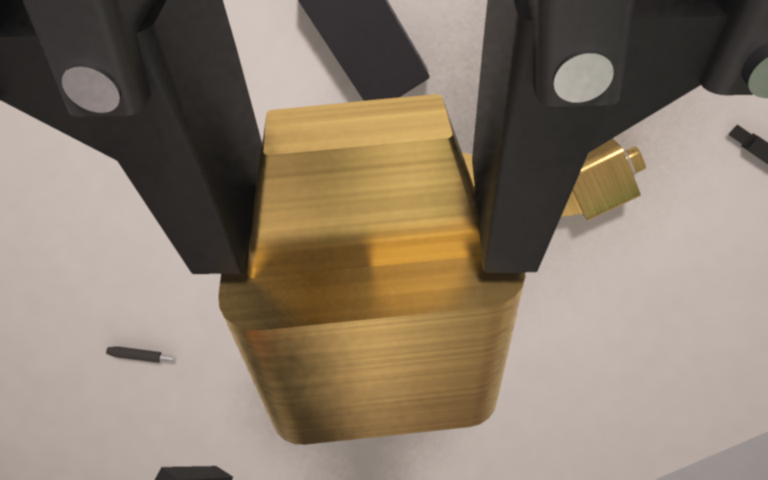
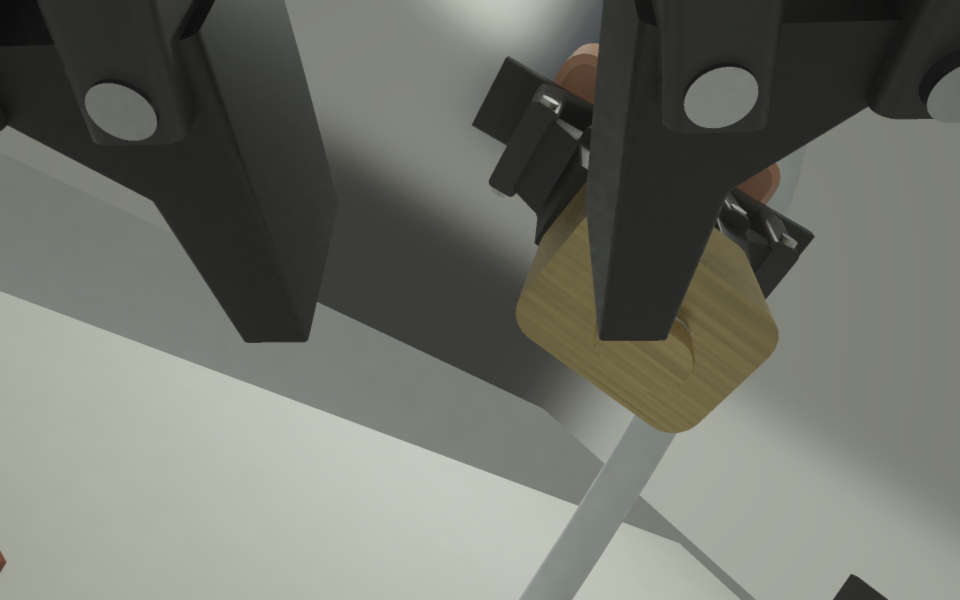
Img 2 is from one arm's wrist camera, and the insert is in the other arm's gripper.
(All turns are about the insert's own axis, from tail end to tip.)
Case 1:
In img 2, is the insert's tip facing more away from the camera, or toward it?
Toward
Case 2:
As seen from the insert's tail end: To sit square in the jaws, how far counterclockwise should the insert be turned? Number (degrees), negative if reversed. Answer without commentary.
-7
